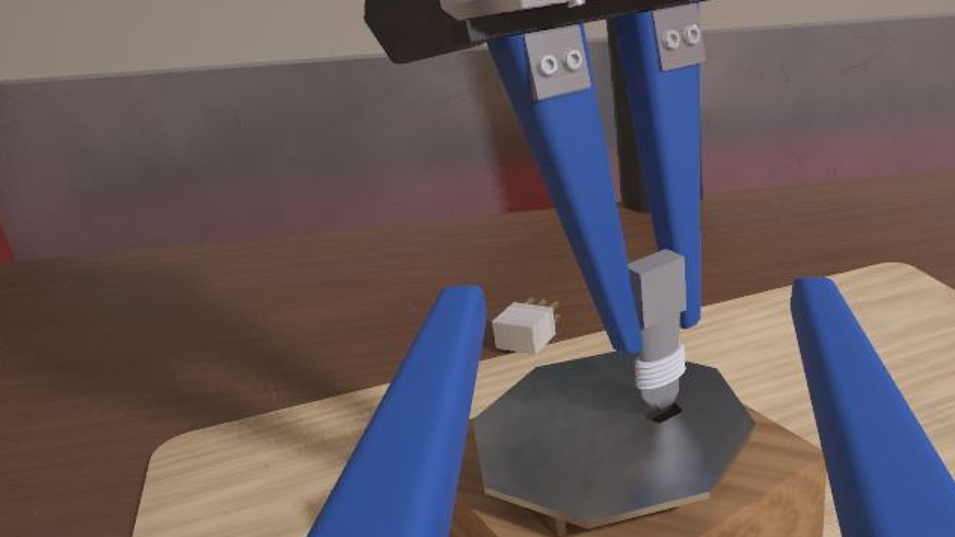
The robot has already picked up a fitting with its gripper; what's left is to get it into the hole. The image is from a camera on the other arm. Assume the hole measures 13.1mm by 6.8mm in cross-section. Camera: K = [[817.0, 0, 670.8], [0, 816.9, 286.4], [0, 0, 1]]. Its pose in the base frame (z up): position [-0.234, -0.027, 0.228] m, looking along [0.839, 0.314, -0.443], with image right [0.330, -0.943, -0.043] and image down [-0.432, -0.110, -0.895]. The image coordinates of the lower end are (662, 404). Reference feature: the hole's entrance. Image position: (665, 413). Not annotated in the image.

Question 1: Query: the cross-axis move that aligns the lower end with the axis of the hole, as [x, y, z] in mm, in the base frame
[-0.6, -0.9, 0.0]

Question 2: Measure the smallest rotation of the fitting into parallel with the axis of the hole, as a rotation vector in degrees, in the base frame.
[0, 1, 0]

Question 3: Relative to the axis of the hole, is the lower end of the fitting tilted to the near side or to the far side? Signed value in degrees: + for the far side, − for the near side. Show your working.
Lower end at (662, 404)
50 mm back along its center line: (654, 271)
If it were straight, that would be at (655, 270)
The difference has a component of 1.2 px to the near side
At about 1.37 px/mm, that's 1.2 / 1.37 = 0.9 mm
Its top leans asin(0.9 / 50) = 1° that way, so its lower end points to the far side
=> 1

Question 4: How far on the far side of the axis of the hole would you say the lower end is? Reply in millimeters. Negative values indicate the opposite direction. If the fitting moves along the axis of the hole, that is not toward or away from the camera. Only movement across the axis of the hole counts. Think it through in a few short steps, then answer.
Lower end at (662, 404), hole at (665, 413)
Gap along the axis ≈ 3.0 mm
Pushed straight in, it lands at (663, 411)
Its miss has a component of 1.5 px to the far side
Scale that way ≈ 1.71 px/mm
Offset = 1.5 / 1.71 = 0.9 mm
=> 0.9

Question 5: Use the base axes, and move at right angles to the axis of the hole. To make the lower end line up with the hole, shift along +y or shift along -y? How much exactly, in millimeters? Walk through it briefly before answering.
Move right ≈ 0.6 mm, along [0.37, -0.93, 0.00]
Move to the far side ≈ -0.9 mm, along [0.93, 0.37, 0.00]
y: 0.6 × -0.93 + -0.9 × 0.37 = -0.9 mm
=> 0.9 mm -y

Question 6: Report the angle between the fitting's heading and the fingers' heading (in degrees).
11

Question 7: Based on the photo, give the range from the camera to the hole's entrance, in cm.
28.0 cm

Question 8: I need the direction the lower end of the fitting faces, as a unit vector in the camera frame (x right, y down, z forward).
[0.05, 0.89, 0.46]
